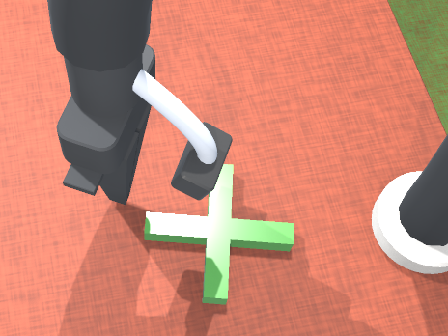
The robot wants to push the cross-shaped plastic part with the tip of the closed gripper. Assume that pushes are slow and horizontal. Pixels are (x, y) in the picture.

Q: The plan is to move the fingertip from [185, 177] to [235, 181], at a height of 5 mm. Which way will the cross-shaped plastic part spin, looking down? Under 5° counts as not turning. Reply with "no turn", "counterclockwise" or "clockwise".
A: clockwise
